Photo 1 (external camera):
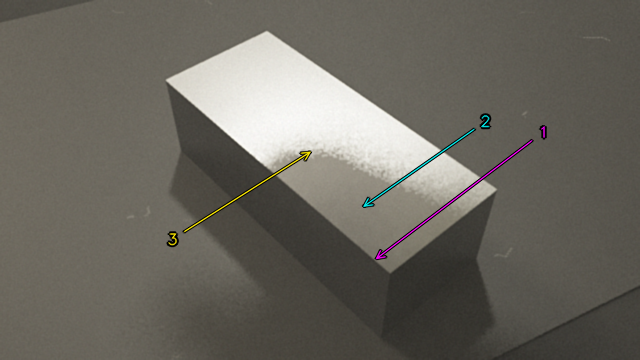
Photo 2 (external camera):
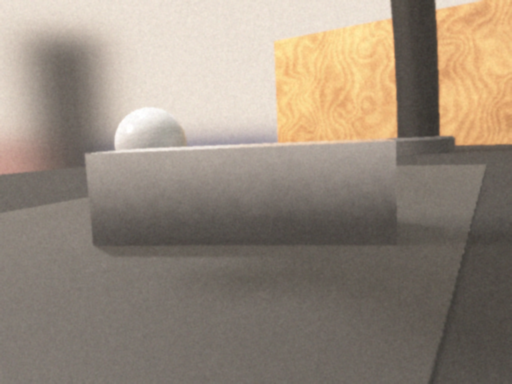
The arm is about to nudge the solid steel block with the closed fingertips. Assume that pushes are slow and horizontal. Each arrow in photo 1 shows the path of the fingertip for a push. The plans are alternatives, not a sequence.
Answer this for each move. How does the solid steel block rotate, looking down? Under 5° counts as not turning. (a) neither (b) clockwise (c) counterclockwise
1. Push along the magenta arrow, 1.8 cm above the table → b
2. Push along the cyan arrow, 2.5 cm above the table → b
